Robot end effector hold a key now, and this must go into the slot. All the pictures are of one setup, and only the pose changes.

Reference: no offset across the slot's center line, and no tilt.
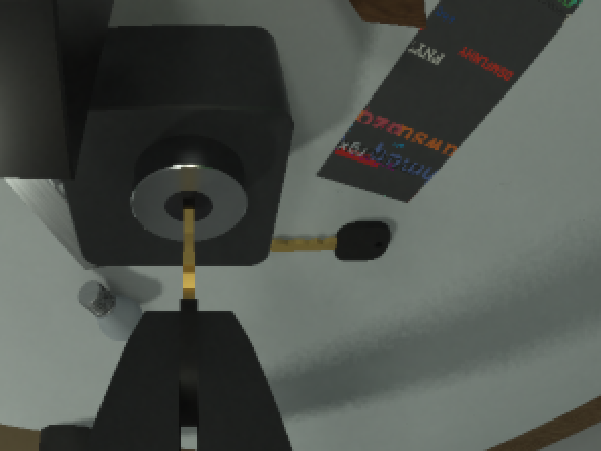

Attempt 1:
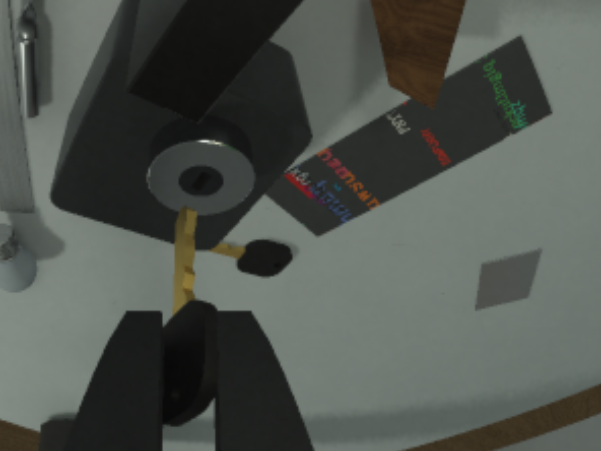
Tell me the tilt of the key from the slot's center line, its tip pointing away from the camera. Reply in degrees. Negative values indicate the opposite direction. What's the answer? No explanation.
0
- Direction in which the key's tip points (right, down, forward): [0.01, -0.82, 0.58]

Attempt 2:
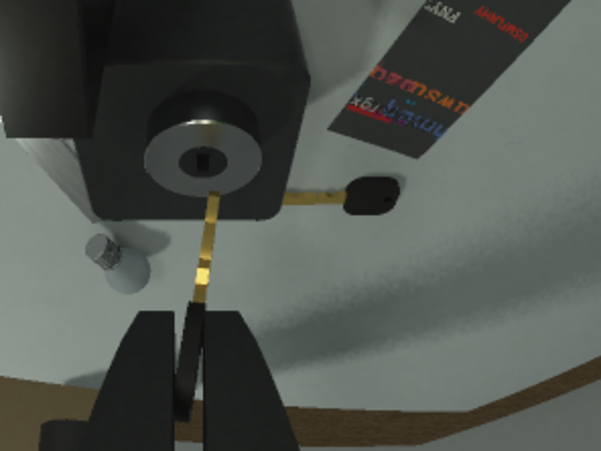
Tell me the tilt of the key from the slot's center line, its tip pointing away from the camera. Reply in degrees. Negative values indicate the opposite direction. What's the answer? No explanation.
-5
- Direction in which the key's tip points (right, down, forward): [0.15, -0.91, 0.40]

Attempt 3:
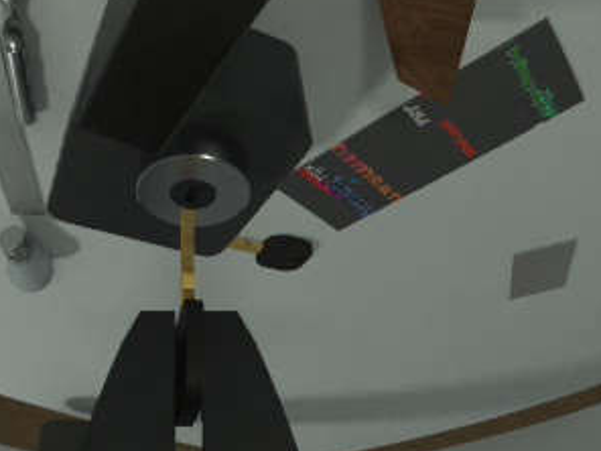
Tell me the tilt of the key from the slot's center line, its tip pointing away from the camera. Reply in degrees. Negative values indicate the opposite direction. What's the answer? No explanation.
3
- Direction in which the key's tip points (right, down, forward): [0.00, -0.82, 0.57]
